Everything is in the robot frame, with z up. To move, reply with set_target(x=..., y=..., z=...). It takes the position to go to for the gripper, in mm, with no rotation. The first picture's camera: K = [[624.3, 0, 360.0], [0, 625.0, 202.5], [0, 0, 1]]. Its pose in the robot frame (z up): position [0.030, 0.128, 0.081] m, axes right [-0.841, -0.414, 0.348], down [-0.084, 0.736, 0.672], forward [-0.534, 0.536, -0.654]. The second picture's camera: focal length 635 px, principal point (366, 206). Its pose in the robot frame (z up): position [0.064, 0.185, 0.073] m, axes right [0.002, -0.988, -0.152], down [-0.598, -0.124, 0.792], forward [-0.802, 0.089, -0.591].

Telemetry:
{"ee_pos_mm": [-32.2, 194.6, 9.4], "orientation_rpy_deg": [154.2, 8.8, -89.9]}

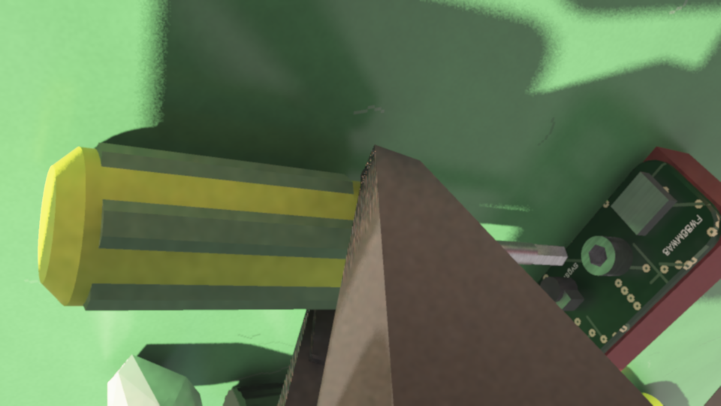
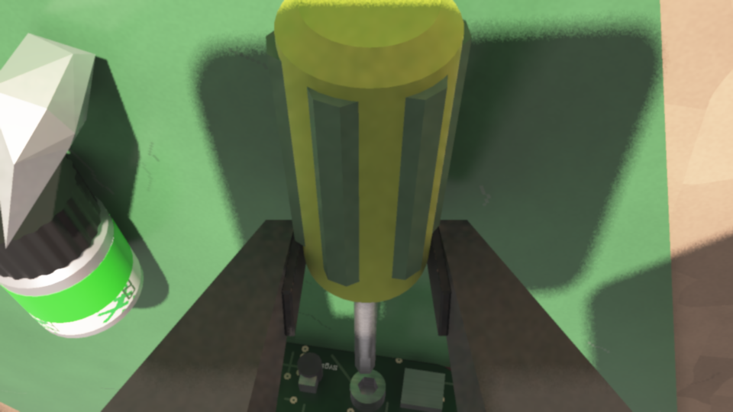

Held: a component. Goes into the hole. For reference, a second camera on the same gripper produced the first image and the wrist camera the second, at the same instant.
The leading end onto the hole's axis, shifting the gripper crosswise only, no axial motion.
set_target(x=-32.2, y=193.8, z=9.5)
